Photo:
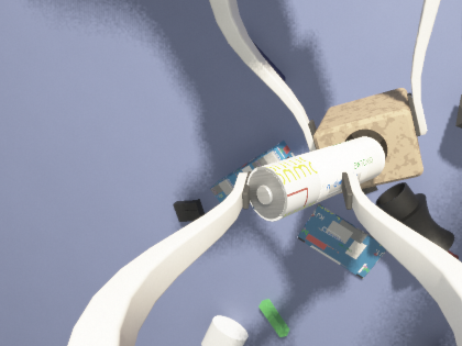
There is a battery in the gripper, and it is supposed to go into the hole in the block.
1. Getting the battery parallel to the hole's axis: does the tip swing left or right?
Left
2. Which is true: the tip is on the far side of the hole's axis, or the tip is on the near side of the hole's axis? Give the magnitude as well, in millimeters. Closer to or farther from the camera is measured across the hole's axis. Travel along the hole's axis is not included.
Far side, 1.3 mm
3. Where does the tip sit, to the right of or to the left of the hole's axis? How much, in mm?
Right, 1.3 mm
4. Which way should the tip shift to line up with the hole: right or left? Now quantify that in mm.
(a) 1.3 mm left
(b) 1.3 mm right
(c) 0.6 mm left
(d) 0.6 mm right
a
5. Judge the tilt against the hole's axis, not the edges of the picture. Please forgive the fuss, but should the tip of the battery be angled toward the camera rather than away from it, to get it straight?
Yes
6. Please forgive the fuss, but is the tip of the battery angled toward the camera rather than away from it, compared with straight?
No
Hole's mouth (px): [364, 150]
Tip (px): [366, 157]
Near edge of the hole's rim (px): [368, 129]
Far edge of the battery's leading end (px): [362, 177]
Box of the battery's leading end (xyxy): [348, 136, 385, 178]
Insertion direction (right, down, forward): [0.19, -0.42, 0.89]
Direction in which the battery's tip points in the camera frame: [0.64, -0.26, 0.72]
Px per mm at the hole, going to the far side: 1.9
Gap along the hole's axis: 6.3 mm
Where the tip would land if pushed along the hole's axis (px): [367, 153]
